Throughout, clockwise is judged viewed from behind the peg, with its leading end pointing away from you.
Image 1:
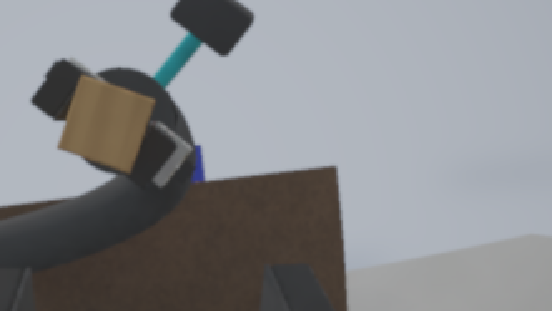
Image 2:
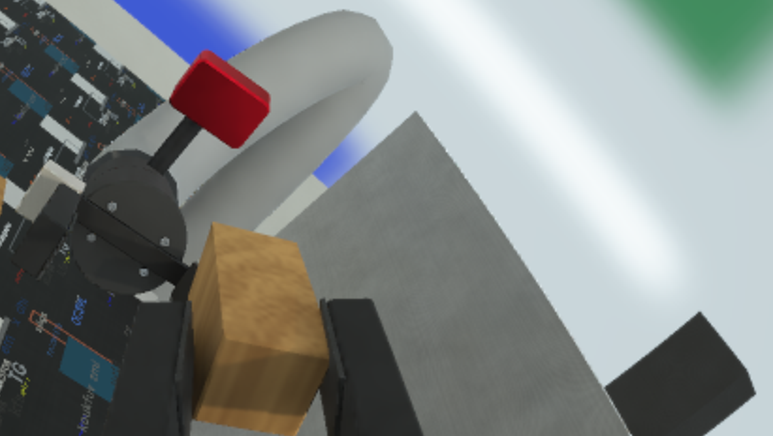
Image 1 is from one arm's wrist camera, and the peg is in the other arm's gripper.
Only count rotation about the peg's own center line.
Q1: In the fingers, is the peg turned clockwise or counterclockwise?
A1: Clockwise
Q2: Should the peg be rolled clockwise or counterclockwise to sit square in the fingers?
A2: Counterclockwise
